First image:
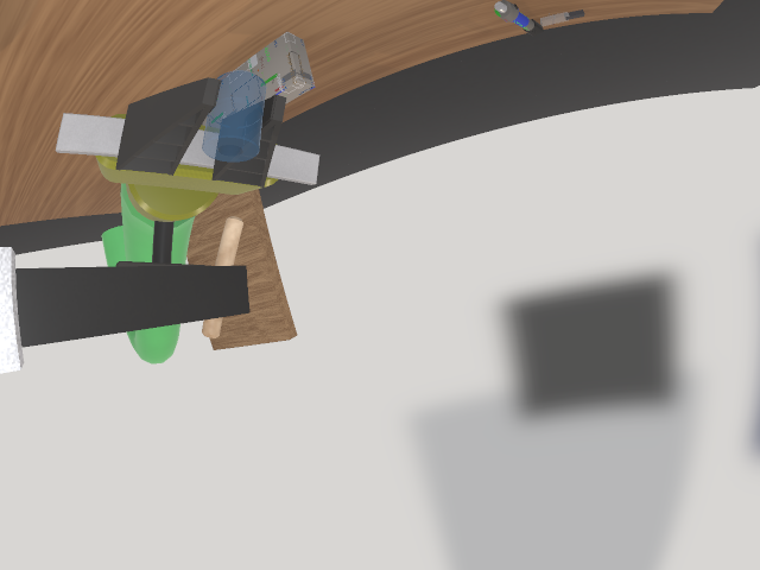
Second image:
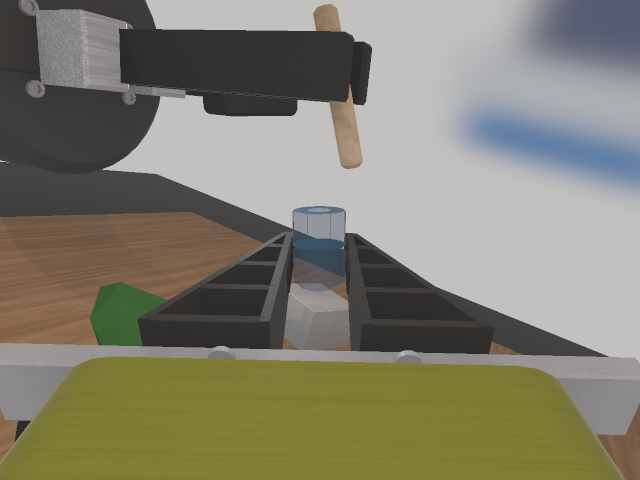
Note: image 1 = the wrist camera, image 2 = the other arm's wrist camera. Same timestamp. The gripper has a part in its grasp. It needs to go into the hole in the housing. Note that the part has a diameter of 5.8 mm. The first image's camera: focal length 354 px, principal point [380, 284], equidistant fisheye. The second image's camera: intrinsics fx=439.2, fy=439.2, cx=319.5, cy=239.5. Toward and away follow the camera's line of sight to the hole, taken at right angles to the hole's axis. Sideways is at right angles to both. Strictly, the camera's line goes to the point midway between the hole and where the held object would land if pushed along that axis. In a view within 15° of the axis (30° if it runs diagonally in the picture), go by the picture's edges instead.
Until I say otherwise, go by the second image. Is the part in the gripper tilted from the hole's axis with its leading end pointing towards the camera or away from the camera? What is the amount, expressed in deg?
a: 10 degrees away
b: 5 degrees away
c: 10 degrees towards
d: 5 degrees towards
b
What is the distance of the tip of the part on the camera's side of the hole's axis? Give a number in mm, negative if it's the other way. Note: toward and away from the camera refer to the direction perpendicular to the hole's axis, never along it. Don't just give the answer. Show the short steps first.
The second image: leading end at [352, 167], hole at [319, 210]
The first image: leading end at [235, 218], hole at [230, 150]
Let g be the gap along the axis, d the offset away from the second image's camera, and s the offset to the right in the second image
s ≈ 9.4 mm
In the second image it looks 11.0 mm out along the axis: 0.99 g + 0.16 d - 0.01 s = 11.0
In the first image it looks 21.2 mm out along the axis: 0.9 g - 0.42 d + 0.13 s = 21.2
Solving: g = 14.0 mm, d = -17.5 mm
=> +17.5
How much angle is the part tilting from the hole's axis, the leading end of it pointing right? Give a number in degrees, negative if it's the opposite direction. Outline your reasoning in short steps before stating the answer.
Leading end at [352, 167]
30 mm back along its center line: [330, 43]
If it were straight, that would be at [354, 42]
The difference has a component of 23.3 px left
At about 4.16 px/mm, that's 23.3 / 4.16 = 5.6 mm
Its back end leans asin(5.6 / 30) = 11° that way, so its leading end points right
=> +11
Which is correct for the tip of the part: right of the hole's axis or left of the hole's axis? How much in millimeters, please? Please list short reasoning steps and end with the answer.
Leading end at [352, 167], hole at [319, 210]
Gap along the axis ≈ 14.0 mm
Pushed straight in, it lands at [351, 220]
Its miss has a component of 32.8 px right
Scale that way ≈ 3.5 px/mm
Offset = 32.8 / 3.5 = 9.4 mm
=> Right, 9.4 mm
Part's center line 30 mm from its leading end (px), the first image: [214, 311]
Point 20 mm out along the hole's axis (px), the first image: [224, 219]
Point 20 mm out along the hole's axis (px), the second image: [318, 143]
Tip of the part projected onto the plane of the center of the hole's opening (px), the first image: [238, 177]
